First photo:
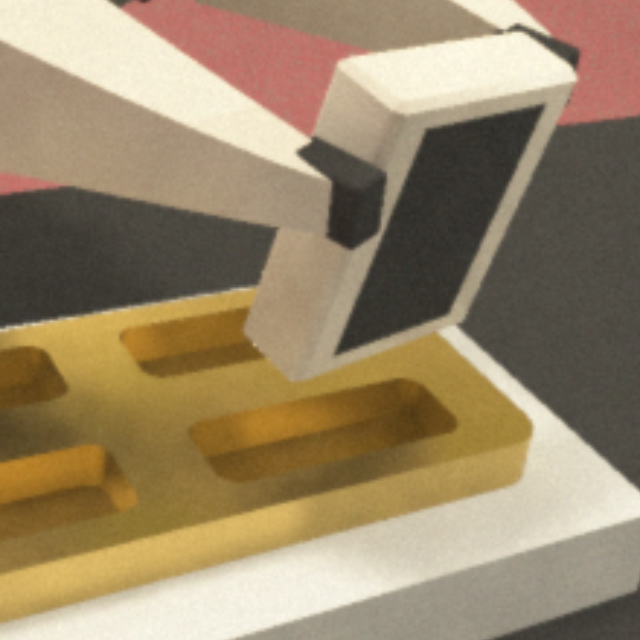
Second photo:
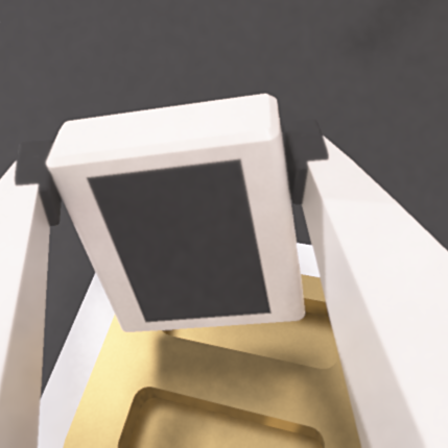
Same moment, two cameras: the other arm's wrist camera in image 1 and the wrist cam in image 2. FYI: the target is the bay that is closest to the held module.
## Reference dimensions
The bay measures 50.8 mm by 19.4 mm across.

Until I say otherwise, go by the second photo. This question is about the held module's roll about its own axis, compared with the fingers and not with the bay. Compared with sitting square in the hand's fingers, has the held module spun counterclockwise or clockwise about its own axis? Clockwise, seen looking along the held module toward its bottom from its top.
Clockwise
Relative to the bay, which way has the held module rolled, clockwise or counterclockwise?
Counterclockwise
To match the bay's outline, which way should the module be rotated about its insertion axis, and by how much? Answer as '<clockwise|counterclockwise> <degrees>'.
clockwise 15
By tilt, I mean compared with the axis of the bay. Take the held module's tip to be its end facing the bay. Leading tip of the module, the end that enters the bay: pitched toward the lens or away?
Toward the lens
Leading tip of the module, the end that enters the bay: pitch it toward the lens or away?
Away
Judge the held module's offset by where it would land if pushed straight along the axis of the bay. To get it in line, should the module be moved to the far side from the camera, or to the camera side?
To the far side from the camera, 2 mm.
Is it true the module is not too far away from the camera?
Yes
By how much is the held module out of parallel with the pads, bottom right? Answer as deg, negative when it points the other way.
10
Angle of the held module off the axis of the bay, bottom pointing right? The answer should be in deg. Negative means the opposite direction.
1
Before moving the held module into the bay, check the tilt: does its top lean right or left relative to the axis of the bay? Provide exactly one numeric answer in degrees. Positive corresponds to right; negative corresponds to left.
-1
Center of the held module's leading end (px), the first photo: x=356, y=329
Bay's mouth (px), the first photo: x=326, y=426
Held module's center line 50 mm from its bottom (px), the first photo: x=450, y=102
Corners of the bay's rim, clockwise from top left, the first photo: x=180, y=424, x=413, y=374, x=467, y=428, x=225, y=487
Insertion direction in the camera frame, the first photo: [-0.11, 0.88, 0.47]
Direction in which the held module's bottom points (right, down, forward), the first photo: [-0.29, 0.78, 0.55]
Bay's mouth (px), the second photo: x=249, y=319
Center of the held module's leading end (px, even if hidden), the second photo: x=212, y=305
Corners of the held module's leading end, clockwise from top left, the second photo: x=134, y=292, x=296, y=279, x=299, y=319, x=127, y=331
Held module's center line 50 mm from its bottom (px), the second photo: x=168, y=154
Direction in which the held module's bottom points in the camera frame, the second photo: [0.20, 0.77, 0.60]
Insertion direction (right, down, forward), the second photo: [0.16, 0.63, 0.76]
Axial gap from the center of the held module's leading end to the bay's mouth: 17 mm
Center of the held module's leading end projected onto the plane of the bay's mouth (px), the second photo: x=220, y=331
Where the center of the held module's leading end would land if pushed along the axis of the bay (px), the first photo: x=345, y=403
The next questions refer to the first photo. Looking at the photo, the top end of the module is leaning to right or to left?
right
